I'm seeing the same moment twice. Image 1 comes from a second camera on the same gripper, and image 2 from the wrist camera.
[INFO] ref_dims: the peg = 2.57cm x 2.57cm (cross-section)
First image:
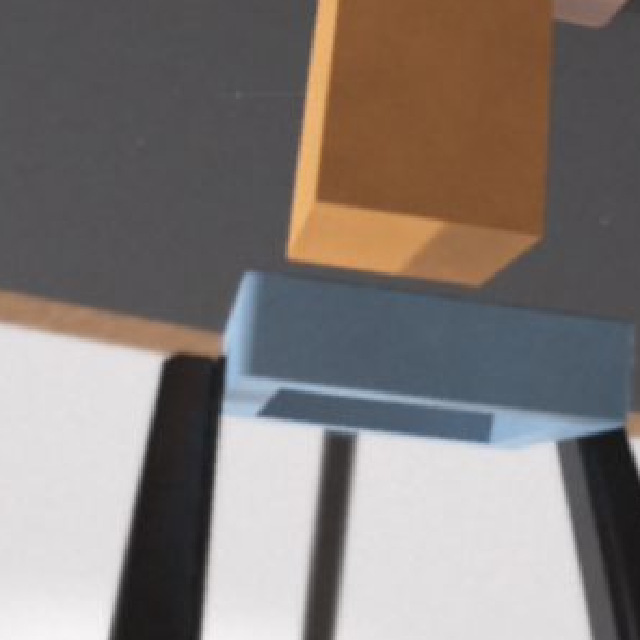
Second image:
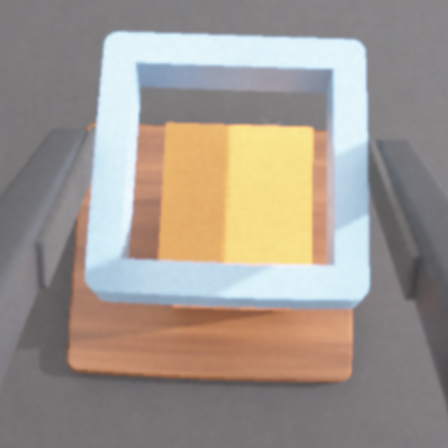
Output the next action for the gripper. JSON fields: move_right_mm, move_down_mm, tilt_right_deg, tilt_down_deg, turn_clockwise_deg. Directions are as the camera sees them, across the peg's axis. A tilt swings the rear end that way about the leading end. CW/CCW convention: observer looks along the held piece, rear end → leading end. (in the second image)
{"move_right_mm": 1.2, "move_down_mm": 0.1, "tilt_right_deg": 0, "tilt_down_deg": 0, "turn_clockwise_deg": 0}
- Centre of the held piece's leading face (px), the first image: (407, 330)
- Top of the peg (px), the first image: (405, 248)
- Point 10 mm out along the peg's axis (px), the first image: (397, 329)
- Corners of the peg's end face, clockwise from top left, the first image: (313, 201), (542, 236), (478, 285), (287, 258)
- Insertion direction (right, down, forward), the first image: [0.11, -0.97, 0.21]
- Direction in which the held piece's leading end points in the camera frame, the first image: [0.11, -0.97, 0.21]
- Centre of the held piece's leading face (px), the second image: (230, 180)
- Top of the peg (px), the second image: (237, 196)
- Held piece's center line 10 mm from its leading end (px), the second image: (230, 162)
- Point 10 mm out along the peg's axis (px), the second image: (238, 180)
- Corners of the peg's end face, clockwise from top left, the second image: (166, 122), (312, 127), (311, 271), (158, 266)
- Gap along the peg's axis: 9.9 mm
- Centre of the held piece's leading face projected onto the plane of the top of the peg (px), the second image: (229, 195)
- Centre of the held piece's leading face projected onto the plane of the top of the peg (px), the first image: (415, 249)
